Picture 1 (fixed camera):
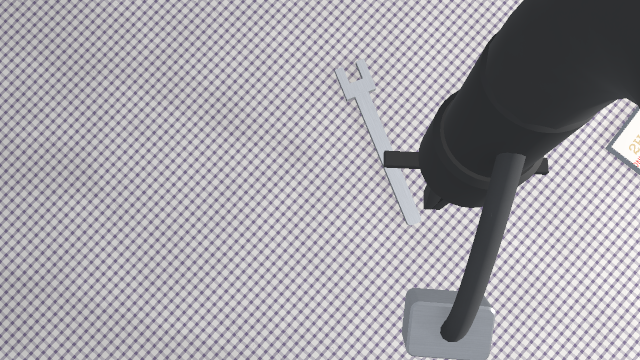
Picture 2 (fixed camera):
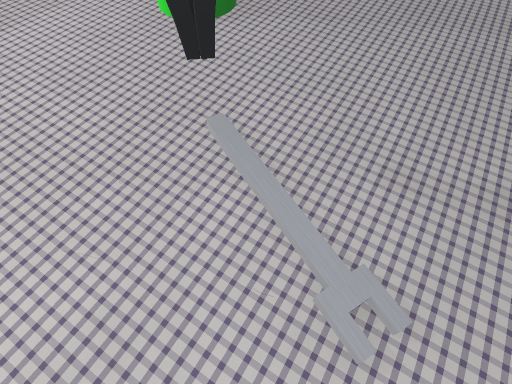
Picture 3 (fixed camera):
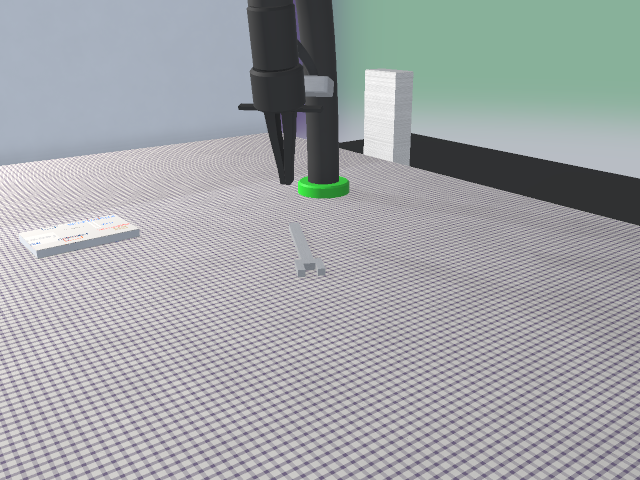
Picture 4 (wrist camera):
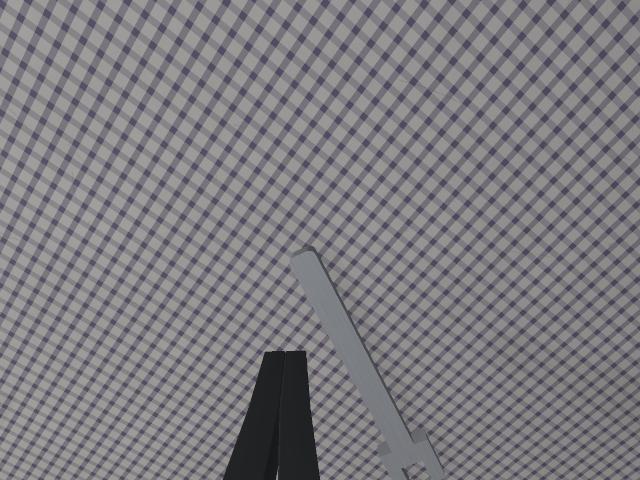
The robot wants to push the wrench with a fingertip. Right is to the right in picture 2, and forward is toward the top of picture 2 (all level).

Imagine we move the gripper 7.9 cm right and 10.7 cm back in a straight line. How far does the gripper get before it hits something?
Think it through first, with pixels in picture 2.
Path of the gripper's tip: (200, 47) to (400, 226)
Height above the table: 7.4 cm to 7.4 cm
Nothing is in the way.
Answer: All the way
